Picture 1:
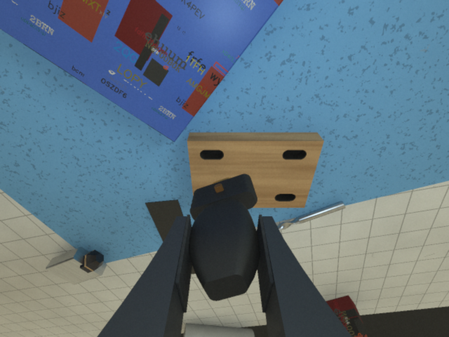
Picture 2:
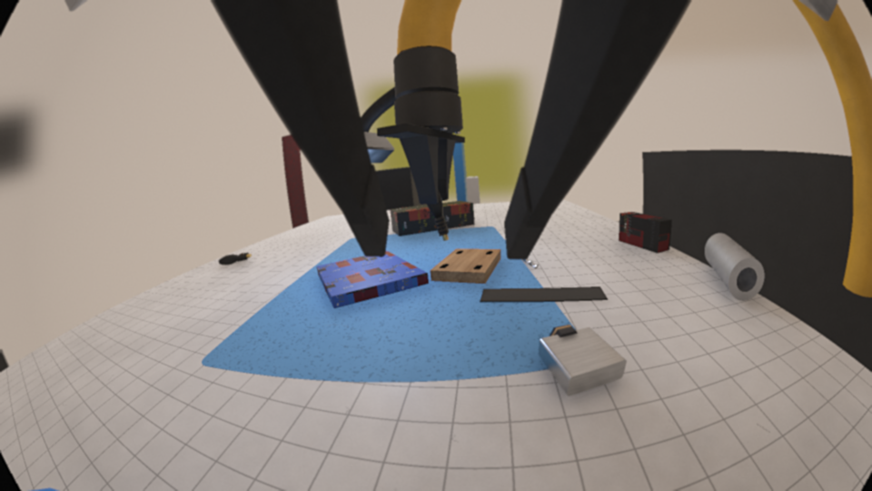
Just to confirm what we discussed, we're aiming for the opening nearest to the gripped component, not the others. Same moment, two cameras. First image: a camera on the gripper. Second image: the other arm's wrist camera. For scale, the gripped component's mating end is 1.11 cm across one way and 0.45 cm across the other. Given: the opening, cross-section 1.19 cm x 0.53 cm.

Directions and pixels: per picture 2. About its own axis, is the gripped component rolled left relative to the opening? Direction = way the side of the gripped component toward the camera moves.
no
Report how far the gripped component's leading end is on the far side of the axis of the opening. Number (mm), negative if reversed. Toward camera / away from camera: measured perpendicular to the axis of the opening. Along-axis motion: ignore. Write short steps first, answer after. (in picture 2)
Picture 2: leading end at (446, 239), opening at (444, 266)
Picture 1: leading end at (222, 183), opening at (211, 154)
Let g be the gap along the axis, d the offset away from picture 2's camera, and s the offset to the right in picture 2
s ≈ 3.7 mm
In picture 2 it looks 22.5 mm out along the axis: 0.95 g + 0.31 d = 22.5
In picture 1 it looks 6.0 mm across the axis (right is positive): 0.88 d + 0.47 s = 6.0
Solving: g = 22.1 mm, d = 4.8 mm
Answer: 4.8
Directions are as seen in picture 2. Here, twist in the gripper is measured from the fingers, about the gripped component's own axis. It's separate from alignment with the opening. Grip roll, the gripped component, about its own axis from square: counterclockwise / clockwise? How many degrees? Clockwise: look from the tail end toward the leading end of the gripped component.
19 deg counterclockwise
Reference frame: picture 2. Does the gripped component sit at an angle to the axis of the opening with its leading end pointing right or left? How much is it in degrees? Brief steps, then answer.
Leading end at (446, 239)
30 mm back along its center line: (436, 206)
If it were straight, that would be at (443, 205)
The difference has a component of 7.4 px left
At about 1.17 px/mm, that's 7.4 / 1.17 = 6.3 mm
Its tail end leans asin(6.3 / 30) = 12° that way, so its leading end points right
Answer: 12 deg right
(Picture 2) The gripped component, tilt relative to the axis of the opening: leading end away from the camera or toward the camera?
toward
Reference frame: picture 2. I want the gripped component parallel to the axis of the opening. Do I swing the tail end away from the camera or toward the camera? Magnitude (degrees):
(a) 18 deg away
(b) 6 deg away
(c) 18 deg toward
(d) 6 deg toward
d
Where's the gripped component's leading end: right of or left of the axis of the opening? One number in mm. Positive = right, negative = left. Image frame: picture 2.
3.7
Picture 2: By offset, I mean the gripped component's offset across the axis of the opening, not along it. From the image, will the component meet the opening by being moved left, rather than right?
Yes
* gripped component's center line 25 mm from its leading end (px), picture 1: (223, 215)
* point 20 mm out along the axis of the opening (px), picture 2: (442, 243)
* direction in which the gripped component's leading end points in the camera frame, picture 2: [0.29, 0.95, 0.12]
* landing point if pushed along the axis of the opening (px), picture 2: (448, 264)
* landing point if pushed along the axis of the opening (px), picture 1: (223, 157)
